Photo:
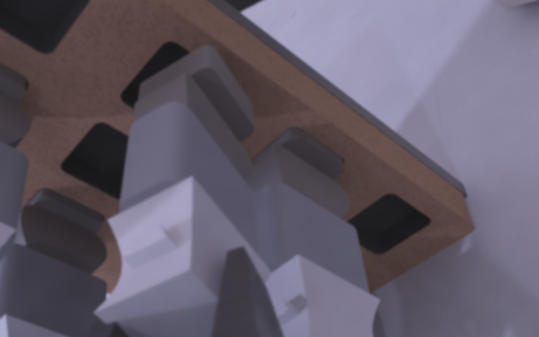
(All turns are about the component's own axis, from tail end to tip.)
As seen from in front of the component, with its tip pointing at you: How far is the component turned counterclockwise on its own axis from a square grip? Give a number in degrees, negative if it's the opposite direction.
-9.0
